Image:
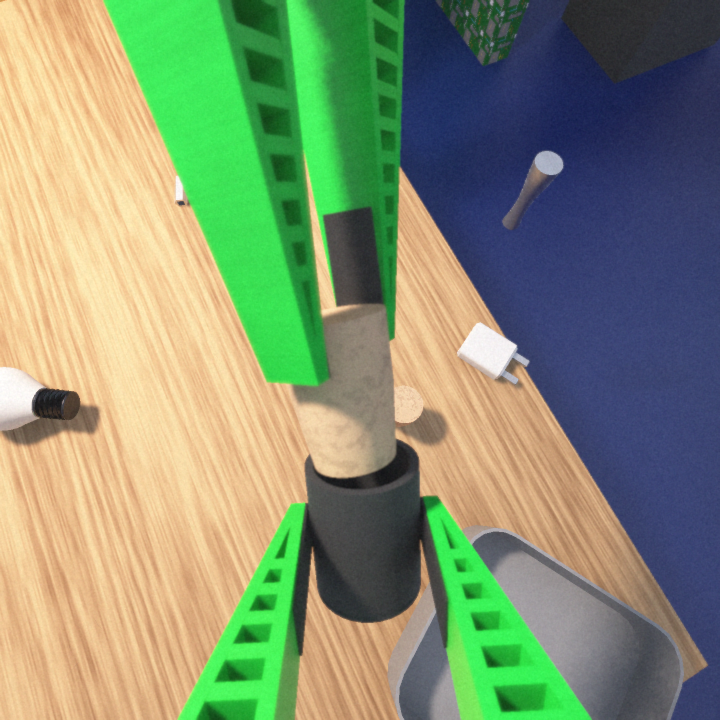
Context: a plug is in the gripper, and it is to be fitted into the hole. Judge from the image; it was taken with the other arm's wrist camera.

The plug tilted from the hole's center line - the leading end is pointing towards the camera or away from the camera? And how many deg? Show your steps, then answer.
If it were straight, the plug would be seen about 60° from end-on
It's seen about 64° from end-on
Its back end leans 64 - 60 = 4° away from the camera, so its leading end points towards the camera
=> 4° towards
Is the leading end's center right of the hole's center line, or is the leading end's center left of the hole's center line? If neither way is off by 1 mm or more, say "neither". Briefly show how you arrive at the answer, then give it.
Leading end at [355, 456], hole at [361, 460]
Gap along the axis ≈ 4.2 mm
Pushed straight in, it lands at [355, 468]
Its miss has a component of 6.2 px left
Scale that way ≈ 3.19 px/mm
Offset = 6.2 / 3.19 = 1.9 mm
=> left
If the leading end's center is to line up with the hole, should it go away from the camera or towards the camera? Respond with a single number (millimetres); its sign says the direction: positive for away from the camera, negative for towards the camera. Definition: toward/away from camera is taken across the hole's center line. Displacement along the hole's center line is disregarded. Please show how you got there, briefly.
Leading end at [355, 456], hole at [361, 460]
Gap along the axis ≈ 4.2 mm
Pushed straight in, it lands at [355, 468]
Its miss has a component of 7.2 px towards the camera
Scale that way ≈ 1.71 px/mm
Offset = 7.2 / 1.71 = 4.2 mm
=> 4.2
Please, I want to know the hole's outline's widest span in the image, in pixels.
98
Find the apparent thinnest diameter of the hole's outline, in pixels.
52
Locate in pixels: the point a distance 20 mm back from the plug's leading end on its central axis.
[343, 395]
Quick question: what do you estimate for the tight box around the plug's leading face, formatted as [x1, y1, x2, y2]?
[314, 438, 395, 477]
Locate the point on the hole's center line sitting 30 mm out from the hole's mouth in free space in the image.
[356, 372]
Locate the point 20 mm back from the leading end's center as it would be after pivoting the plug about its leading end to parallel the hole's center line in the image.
[351, 396]
